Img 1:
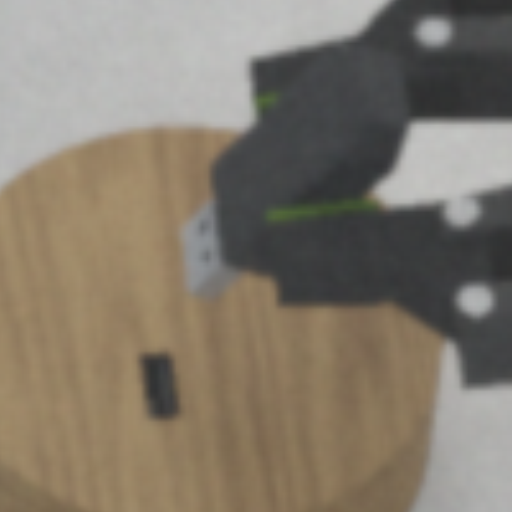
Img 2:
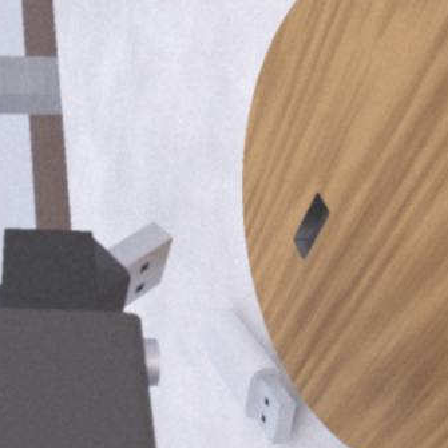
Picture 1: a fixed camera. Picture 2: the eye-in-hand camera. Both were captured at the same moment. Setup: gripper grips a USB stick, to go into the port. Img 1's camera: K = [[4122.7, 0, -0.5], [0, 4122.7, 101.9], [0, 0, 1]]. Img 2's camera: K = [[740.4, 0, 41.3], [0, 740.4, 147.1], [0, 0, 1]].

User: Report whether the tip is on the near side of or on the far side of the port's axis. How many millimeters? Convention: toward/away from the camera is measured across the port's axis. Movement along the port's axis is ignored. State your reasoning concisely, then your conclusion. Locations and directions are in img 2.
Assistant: Img 2: tip at (157, 252), port at (310, 226)
Img 1: tip at (197, 265), port at (159, 385)
Let g be the gap along the axis, d the offset away from img 2's camera, and s the offset downward in img 2
s ≈ 3.6 mm
In img 2 it looks 23.8 mm out along the axis: 0.86 g + 0.5 d - 0.01 s = 23.8
In img 1 it looks 18.0 mm out along the axis: 0.6 g - 0.68 d - 0.42 s = 18.0
Solving: g = 29.3 mm, d = -2.8 mm
=> near side, 2.8 mm

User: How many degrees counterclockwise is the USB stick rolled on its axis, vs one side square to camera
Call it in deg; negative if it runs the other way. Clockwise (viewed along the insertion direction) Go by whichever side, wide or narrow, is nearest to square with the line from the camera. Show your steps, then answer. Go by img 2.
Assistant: Across its tip, its midline runs from (148, 243) to (167, 261)
Square to the camera, that would run from (150, 240) to (165, 263)
So it's rolled about 25° counterclockwise
=> +25

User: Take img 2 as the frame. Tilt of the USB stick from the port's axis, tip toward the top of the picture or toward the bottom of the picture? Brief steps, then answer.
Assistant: Tip at (157, 252)
10 mm back along its center line: (112, 281)
If it were straight, that would be at (98, 254)
The difference has a component of 27.4 px toward the bottom of the picture
At about 6.35 px/mm, that's 27.4 / 6.35 = 4.3 mm
Its rear end leans asin(4.3 / 10) = 25° that way, so its tip points toward the top of the picture
=> up

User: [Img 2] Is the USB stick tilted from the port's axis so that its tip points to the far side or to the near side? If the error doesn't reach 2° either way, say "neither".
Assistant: far side
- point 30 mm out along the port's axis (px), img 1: (165, 263)
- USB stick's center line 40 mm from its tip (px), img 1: (350, 120)
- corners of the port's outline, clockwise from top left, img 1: (137, 353), (171, 351), (182, 417), (147, 420)
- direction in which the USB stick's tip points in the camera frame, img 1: [-0.51, 0.54, 0.67]
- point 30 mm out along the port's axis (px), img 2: (147, 230)
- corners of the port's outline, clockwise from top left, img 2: (317, 190), (330, 212), (303, 261), (292, 239)
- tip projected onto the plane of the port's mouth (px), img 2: (321, 247)
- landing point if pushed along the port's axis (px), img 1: (190, 383)
